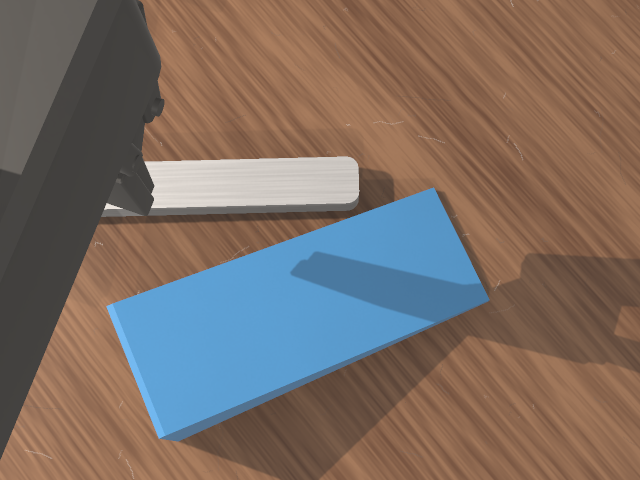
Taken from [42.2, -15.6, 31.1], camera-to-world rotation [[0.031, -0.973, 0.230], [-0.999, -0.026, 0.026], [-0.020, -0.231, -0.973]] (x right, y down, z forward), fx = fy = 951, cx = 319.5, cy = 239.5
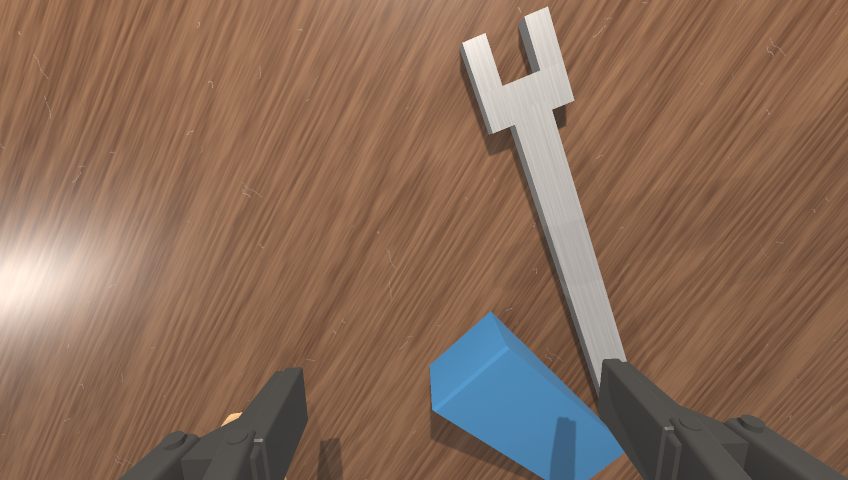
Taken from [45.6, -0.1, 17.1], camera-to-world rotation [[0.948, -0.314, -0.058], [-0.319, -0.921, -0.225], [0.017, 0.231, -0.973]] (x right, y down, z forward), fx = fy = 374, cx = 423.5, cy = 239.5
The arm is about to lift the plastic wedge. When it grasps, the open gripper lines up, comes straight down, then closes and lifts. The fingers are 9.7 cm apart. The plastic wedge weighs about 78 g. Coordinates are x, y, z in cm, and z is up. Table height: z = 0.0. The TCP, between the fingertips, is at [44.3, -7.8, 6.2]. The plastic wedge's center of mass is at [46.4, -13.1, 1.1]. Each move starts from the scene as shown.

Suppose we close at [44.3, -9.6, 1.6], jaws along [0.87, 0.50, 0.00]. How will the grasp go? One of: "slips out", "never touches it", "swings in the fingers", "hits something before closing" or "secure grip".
secure grip

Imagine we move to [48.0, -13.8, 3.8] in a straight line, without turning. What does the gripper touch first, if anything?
Nothing

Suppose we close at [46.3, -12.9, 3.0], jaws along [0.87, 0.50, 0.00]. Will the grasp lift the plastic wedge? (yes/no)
no

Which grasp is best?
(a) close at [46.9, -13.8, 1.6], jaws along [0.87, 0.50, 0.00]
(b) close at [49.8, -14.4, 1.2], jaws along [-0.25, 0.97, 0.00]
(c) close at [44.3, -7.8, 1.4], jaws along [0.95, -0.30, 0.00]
(a)

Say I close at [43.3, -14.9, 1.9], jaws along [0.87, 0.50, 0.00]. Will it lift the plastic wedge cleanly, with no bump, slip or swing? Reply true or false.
false

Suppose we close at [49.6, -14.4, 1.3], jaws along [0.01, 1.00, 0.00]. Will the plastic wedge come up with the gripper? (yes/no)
no

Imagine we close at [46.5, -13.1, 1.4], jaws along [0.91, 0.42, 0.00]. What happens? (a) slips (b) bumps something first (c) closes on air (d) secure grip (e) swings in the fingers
d

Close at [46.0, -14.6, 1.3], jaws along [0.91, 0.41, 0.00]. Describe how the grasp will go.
It's held firmly, and lifts cleanly.

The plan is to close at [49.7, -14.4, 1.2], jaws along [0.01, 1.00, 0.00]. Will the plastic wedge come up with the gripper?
No

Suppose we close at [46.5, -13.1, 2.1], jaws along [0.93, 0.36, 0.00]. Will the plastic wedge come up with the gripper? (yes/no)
yes

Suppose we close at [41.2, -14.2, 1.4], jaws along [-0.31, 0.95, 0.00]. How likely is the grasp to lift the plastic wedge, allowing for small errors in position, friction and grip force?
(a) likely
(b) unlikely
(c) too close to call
b
